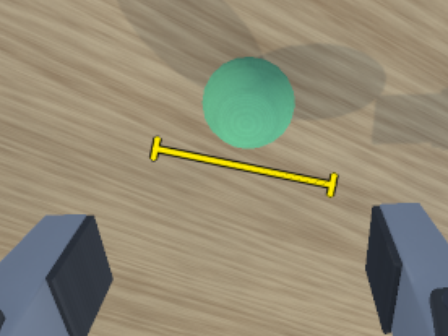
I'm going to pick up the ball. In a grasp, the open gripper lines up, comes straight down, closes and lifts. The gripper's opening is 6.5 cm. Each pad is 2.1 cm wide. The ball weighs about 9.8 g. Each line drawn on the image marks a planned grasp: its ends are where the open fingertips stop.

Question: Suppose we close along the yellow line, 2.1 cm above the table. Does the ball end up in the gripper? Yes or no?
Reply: No
